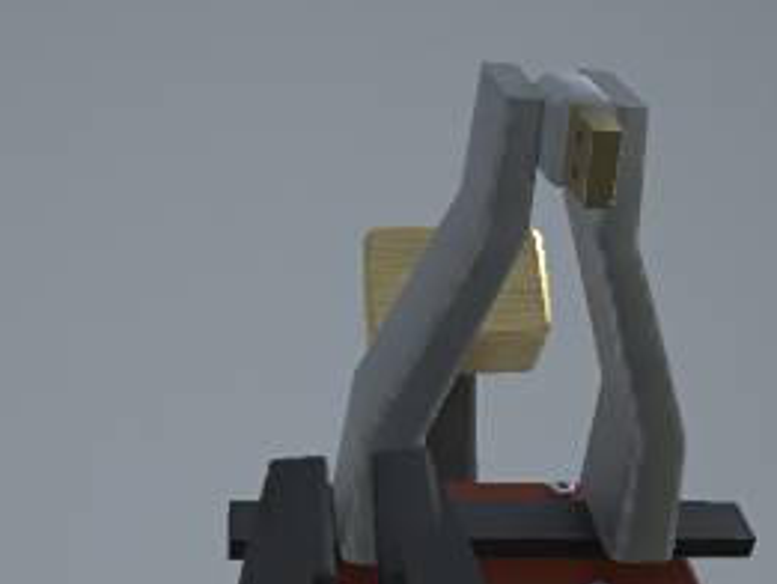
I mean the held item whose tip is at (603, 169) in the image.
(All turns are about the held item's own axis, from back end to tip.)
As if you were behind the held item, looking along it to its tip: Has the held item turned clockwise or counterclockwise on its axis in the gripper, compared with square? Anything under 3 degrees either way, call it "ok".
ok
